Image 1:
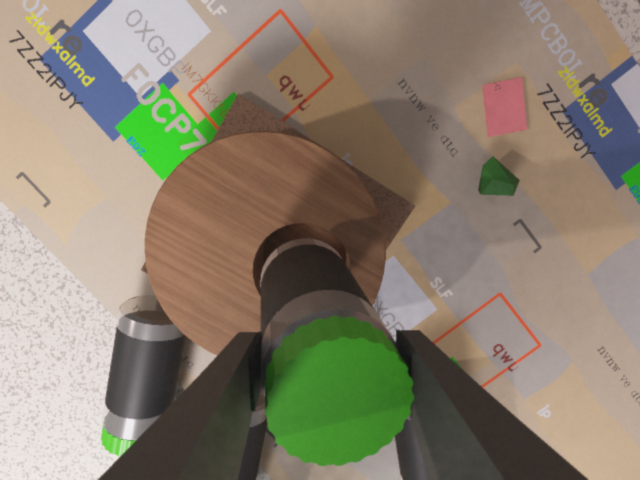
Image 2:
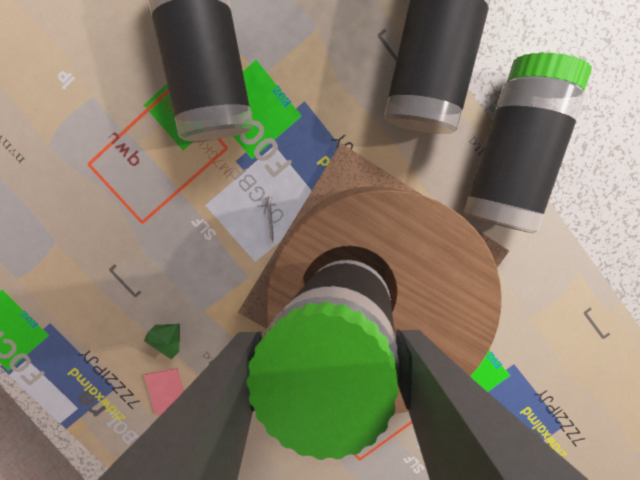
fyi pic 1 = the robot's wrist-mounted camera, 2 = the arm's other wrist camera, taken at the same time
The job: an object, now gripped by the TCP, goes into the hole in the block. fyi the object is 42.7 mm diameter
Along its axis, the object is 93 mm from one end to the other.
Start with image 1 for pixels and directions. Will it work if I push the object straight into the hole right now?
Not yet. Swing the object's tail end 9° to the left and 4° nearer to the camera, pivoting on its leading end. Then slide it straight in.
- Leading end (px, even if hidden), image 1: (304,278)
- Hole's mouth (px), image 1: (301,271)
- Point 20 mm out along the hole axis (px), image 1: (299,282)
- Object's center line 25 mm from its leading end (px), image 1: (310,299)
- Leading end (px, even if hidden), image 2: (347,301)
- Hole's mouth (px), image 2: (348,293)
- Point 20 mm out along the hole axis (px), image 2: (351,306)
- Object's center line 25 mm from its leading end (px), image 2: (342,315)
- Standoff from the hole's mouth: 1.3 cm
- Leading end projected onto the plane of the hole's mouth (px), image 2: (345,293)
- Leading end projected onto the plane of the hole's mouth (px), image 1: (305,271)
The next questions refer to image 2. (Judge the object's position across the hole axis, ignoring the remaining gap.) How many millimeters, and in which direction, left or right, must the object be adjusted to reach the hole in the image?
2 mm, right
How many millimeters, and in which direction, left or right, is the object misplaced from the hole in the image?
2 mm, left
